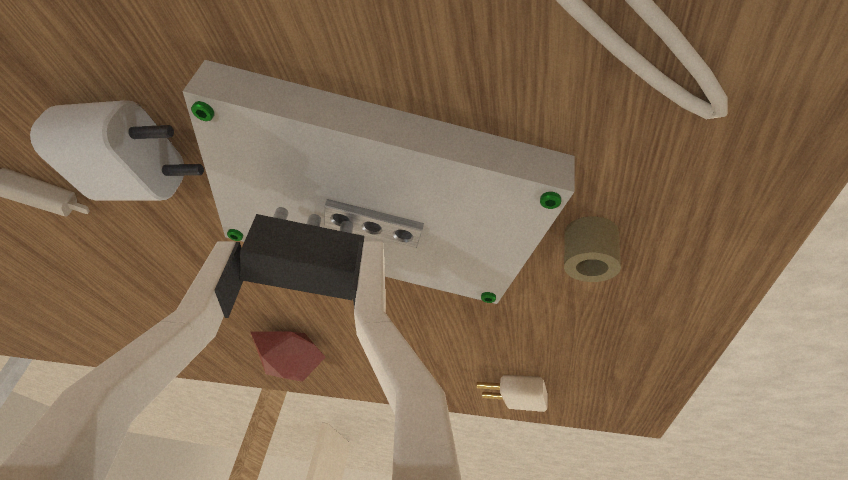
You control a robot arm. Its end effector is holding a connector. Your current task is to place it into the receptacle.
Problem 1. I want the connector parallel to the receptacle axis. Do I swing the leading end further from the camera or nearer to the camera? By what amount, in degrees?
18.1° nearer
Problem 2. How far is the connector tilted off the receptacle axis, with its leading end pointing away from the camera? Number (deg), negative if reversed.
18.1
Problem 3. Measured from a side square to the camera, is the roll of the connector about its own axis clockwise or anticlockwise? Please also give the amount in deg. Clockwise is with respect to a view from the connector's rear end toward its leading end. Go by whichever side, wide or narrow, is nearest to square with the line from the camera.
4.8° anticlockwise
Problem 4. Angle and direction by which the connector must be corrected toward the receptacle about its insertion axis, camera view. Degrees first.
3.6° counterclockwise
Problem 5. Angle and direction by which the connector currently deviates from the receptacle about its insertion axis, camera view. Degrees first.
3.6° clockwise
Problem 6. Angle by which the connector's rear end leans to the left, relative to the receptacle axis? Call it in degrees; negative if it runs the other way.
-4.5
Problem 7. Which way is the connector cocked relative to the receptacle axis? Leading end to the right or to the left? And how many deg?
4.5° left
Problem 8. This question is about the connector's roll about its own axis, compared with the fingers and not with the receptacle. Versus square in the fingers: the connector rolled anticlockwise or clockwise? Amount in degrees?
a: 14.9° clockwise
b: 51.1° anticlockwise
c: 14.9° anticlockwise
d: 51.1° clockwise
a
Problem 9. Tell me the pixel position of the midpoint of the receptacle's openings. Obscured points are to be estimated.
(371, 228)
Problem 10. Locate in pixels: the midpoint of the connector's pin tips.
(314, 219)
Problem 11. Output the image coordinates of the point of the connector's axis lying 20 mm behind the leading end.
(304, 254)
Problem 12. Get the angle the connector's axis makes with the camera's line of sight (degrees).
38.6
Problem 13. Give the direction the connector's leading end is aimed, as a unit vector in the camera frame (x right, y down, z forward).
[0.00, -0.63, 0.77]
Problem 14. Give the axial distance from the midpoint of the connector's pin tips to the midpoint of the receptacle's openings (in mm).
2.1
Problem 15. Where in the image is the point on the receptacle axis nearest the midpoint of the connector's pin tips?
(370, 232)
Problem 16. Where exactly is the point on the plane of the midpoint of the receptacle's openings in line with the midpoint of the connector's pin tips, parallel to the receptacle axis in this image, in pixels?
(316, 214)
